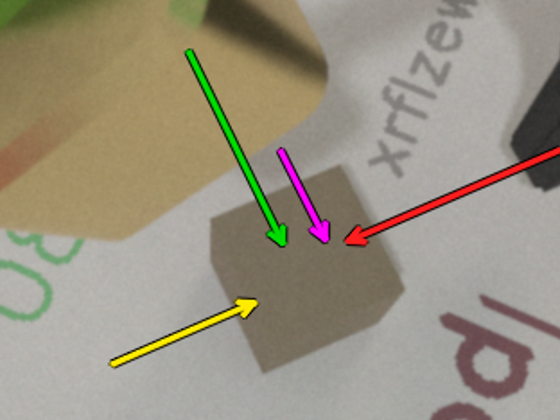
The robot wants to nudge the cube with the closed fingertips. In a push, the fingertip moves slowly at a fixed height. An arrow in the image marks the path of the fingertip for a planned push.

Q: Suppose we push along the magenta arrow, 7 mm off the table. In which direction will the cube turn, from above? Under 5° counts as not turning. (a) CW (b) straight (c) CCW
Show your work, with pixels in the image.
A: The push goes from [280, 151] to [325, 239].
In the image, it goes mostly down.
The center of mass is at [299, 274]. Projected to the push's height, it's at [296, 284].
The push's line passes right of the center of mass.
Pushing down, right of the center of mass, turns it clockwise.
Answer: a
